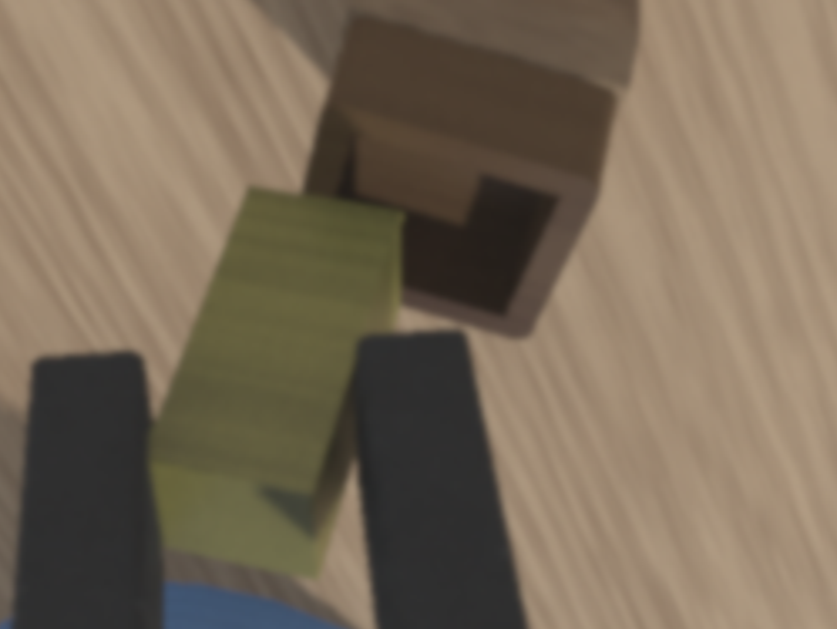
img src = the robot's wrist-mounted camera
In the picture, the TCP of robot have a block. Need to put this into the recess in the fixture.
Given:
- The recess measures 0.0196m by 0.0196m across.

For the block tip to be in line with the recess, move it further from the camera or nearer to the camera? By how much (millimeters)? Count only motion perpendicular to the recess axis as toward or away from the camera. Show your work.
Leading end at [326, 248], recess at [432, 230]
Gap along the axis ≈ 0.4 mm
Pushed straight in, it lands at [327, 245]
Its miss has a component of 42.3 px further from the camera
Scale that way ≈ 6.49 px/mm
Offset = 42.3 / 6.49 = 6.5 mm
=> 6.5 mm nearer
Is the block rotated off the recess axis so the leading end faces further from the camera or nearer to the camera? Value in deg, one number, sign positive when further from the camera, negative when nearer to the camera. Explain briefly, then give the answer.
If it were straight, the block would be seen about 52° from end-on
It's seen about 52° from end-on
Its rear end leans 52 - 52 = 0°
=> 0
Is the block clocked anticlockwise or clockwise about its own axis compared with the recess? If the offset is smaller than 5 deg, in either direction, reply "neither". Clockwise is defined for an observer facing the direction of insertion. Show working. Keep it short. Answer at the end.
Across its leading end, its midline runs from [253, 235] to [400, 261]
Matched to the recess, that would run from [254, 225] to [399, 271]
So it's rolled about 12° anticlockwise
=> anticlockwise
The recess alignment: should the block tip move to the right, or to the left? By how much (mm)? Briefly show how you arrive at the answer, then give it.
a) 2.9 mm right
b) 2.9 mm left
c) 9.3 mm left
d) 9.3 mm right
Leading end at [326, 248], recess at [432, 230]
Gap along the axis ≈ 0.4 mm
Pushed straight in, it lands at [327, 245]
Its miss has a component of 96.4 px to the left
Scale that way ≈ 10.38 px/mm
Offset = 96.4 / 10.38 = 9.3 mm
=> d
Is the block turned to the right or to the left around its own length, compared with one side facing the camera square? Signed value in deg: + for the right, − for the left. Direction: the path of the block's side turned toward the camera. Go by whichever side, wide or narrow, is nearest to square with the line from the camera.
-14
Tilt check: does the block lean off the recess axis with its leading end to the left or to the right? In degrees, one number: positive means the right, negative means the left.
1
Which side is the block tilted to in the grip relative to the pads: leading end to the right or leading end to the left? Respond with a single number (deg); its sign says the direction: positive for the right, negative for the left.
20
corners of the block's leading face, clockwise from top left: [248, 183], [401, 210], [400, 309], [258, 282]
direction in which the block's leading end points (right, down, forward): [0.26, -0.79, 0.56]
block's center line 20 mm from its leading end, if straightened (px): [274, 414]
